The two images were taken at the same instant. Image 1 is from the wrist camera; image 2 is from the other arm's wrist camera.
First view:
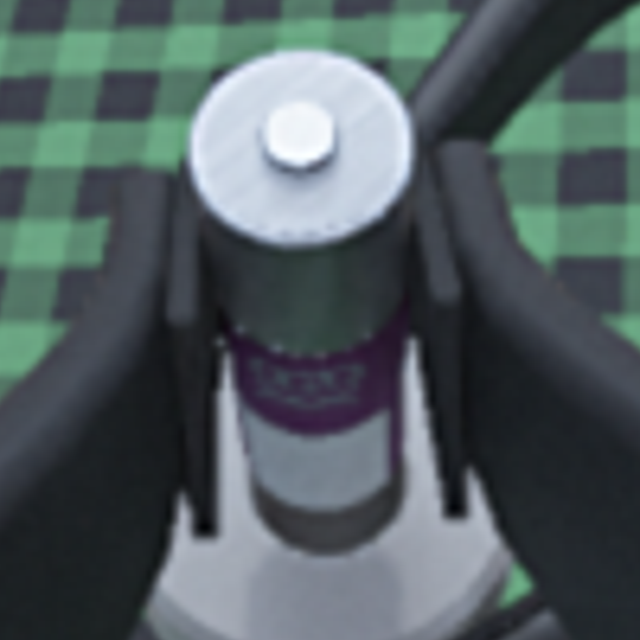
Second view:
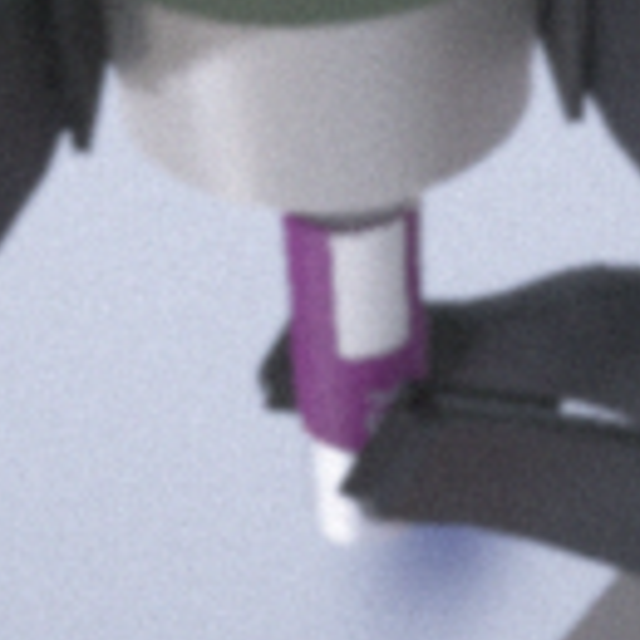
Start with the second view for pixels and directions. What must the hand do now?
It's lined up and straight, so push it straight in.
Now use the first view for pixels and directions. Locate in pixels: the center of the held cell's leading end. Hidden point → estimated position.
(323, 433)
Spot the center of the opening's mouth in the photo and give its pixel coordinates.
(327, 479)
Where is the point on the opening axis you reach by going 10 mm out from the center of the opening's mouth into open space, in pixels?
(324, 440)
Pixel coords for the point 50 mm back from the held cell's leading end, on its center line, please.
(300, 142)
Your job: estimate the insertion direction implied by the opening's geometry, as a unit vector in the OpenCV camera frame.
[0.11, 0.55, 0.83]
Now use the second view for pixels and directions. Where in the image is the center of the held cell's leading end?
(350, 184)
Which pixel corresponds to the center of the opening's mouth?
(344, 90)
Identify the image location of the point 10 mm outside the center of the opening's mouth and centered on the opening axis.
(349, 172)
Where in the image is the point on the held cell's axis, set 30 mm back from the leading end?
(361, 390)
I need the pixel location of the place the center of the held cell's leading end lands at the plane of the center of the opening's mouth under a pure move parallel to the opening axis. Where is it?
(344, 90)
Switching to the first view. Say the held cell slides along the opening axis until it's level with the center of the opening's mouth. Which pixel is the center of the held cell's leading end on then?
(327, 479)
